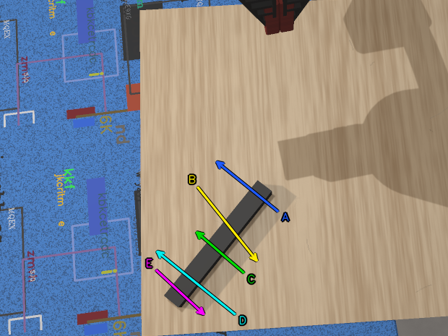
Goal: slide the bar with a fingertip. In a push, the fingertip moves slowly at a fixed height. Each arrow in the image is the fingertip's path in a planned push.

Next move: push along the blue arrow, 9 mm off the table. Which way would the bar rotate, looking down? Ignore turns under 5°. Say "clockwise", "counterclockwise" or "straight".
counterclockwise
